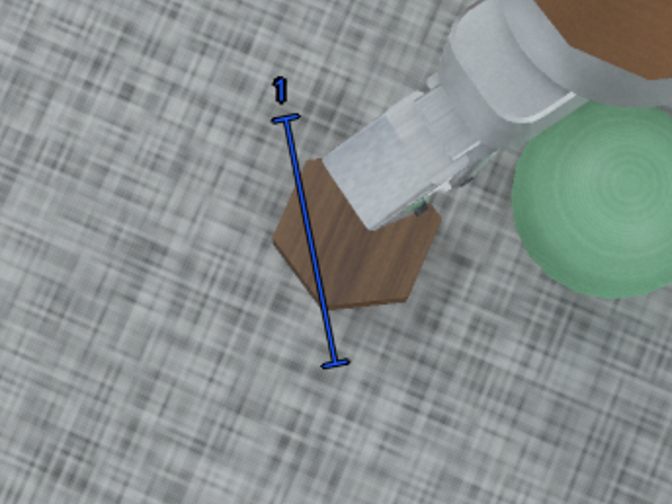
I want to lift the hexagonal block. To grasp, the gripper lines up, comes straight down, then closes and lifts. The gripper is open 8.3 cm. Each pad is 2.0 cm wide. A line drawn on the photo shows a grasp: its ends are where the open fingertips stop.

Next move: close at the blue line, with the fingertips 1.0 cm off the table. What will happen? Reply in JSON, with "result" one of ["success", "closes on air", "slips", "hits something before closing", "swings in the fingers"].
{"result": "success"}
